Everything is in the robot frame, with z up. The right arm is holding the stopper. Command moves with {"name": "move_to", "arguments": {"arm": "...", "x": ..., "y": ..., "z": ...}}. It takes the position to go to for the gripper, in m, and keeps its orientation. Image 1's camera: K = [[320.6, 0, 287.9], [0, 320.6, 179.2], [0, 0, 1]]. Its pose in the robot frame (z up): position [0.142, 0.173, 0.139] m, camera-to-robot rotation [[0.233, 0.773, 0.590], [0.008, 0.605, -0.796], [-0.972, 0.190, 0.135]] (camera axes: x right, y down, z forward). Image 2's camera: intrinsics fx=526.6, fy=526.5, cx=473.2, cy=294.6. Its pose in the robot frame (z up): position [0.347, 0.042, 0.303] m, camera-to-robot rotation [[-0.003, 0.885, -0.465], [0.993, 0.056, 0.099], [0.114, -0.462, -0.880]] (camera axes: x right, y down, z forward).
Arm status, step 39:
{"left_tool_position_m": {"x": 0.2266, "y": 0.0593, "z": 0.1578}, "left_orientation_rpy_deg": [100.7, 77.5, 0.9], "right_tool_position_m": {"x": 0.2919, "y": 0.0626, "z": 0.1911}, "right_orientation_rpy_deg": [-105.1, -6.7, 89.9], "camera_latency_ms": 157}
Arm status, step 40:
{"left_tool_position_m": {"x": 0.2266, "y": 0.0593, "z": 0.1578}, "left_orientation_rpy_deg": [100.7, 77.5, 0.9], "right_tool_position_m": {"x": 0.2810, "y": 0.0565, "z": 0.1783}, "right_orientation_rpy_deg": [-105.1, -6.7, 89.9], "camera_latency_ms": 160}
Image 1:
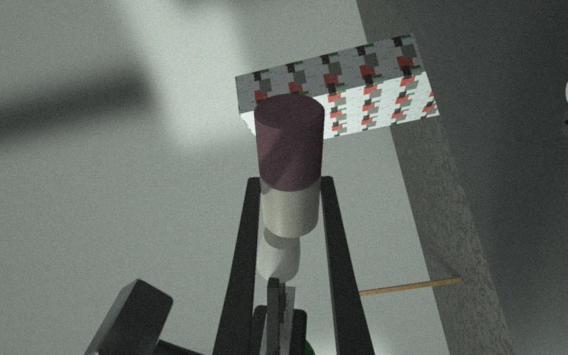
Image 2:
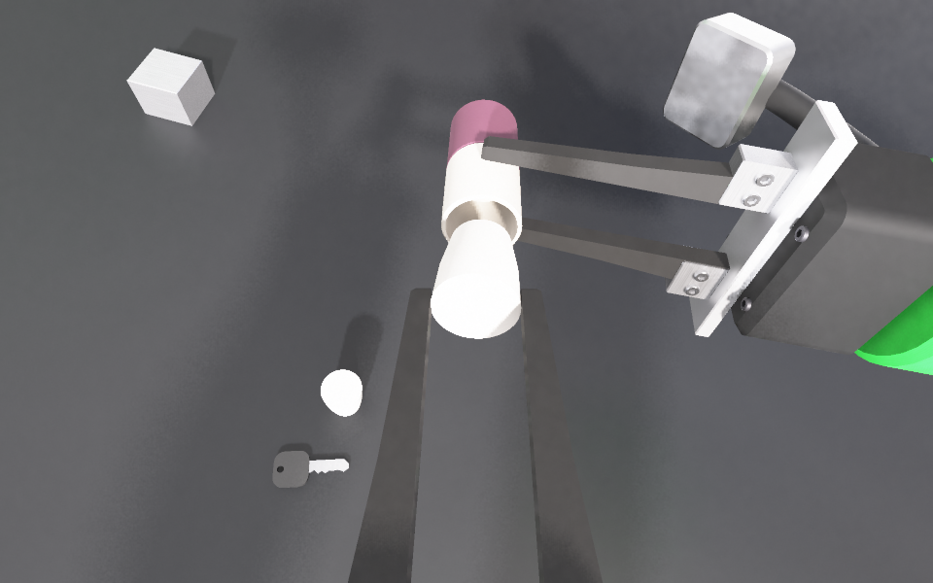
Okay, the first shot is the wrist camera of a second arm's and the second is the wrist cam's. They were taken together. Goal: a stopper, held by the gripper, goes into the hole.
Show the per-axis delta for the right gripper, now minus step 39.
{"x": -0.0109, "y": -0.0061, "z": -0.0128}
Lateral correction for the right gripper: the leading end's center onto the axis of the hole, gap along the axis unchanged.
{"name": "move_to", "arguments": {"arm": "right", "x": 0.2821, "y": 0.0571, "z": 0.1735}}
